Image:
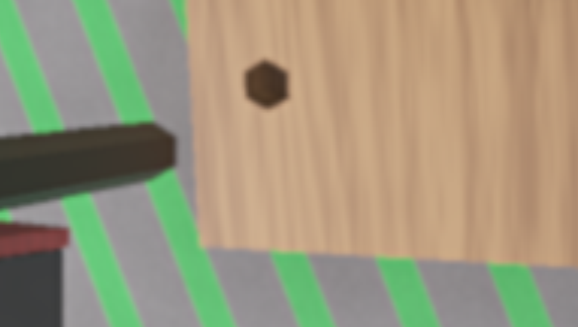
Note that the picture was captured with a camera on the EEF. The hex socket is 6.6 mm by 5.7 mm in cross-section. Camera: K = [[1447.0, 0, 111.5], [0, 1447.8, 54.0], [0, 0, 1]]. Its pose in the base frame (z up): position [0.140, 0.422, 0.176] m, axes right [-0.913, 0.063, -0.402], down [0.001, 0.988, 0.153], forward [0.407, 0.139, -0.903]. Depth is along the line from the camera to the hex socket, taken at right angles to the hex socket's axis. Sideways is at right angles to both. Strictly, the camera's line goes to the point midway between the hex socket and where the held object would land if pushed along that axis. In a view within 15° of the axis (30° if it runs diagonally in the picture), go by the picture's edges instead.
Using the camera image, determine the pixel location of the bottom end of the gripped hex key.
(153, 150)
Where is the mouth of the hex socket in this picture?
(266, 84)
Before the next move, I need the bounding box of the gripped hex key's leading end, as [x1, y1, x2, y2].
[129, 122, 177, 179]
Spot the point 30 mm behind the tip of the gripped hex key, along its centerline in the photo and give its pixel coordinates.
(5, 173)
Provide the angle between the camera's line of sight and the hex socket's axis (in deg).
20°
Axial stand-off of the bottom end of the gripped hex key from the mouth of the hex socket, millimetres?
37 mm
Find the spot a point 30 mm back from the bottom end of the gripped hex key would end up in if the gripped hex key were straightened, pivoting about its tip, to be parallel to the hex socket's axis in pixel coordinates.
(12, 230)
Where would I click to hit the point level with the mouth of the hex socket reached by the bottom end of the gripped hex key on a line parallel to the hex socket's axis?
(266, 86)
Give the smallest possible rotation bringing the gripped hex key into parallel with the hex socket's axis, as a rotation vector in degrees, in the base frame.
[-9, -1, 0]
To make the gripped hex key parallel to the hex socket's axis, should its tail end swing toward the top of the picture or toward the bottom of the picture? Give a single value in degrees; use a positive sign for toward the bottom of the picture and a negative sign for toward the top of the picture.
8
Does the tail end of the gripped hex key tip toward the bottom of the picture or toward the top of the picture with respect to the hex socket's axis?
up
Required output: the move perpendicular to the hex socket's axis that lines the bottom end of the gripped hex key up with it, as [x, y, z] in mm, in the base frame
[-0.1, -0.2, 0.0]
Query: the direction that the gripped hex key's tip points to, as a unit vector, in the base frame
[-0.02, 0.15, -0.99]
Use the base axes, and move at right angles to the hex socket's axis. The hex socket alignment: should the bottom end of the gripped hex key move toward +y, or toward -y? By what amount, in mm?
0 mm
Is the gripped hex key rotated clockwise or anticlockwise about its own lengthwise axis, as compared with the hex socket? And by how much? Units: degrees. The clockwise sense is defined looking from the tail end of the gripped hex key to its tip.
0°
